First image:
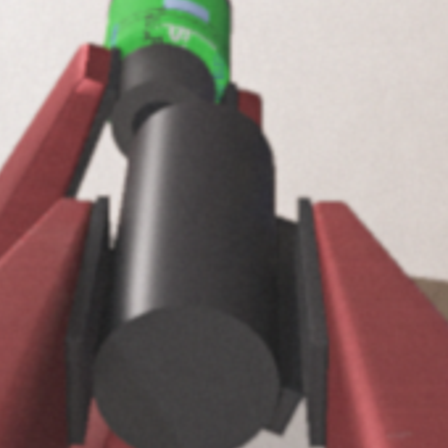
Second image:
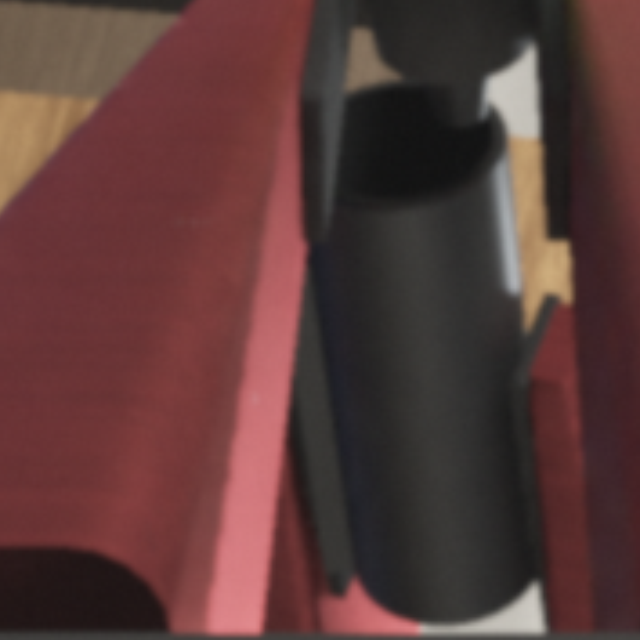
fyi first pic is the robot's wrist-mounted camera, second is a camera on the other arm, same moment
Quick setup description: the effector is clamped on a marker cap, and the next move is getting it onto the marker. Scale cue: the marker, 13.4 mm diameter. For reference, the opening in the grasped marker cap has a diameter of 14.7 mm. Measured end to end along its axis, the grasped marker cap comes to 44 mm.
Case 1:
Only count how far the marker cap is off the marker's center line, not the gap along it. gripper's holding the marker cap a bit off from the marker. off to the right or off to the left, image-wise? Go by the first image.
to the right

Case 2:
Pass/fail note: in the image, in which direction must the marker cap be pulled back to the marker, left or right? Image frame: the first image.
Left

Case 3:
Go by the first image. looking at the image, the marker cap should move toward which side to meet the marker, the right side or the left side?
the left side
